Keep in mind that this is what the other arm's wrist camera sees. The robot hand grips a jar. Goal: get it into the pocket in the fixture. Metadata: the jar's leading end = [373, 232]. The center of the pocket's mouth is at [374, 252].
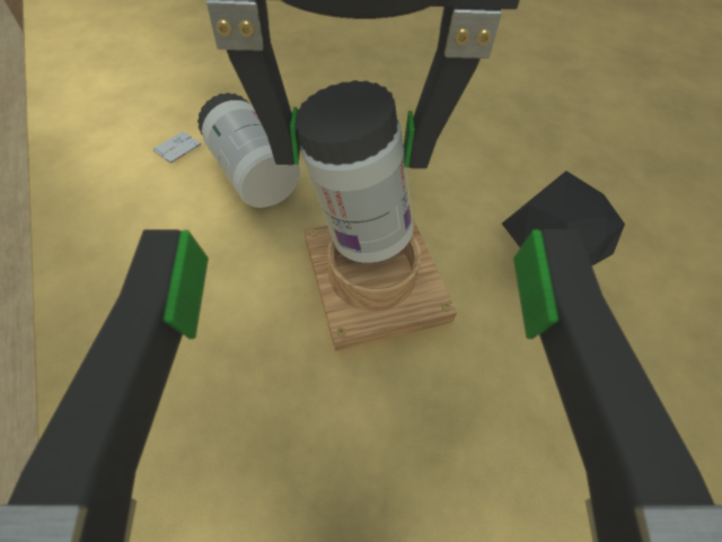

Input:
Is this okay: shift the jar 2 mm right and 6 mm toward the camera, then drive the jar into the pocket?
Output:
No. Tilt the jar's tail end 12.4 deg right, pivoting on its leading end. Then make that move, and slide it straight in.
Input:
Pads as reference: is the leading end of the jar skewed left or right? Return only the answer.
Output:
right
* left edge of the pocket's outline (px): [334, 248]
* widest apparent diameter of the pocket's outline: 81 px
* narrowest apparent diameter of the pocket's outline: 64 px
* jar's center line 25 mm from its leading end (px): [366, 203]
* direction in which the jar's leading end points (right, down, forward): [0.18, 0.58, 0.80]
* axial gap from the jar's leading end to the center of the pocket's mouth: 12 mm
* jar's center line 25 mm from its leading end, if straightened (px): [375, 203]
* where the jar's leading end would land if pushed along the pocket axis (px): [372, 243]
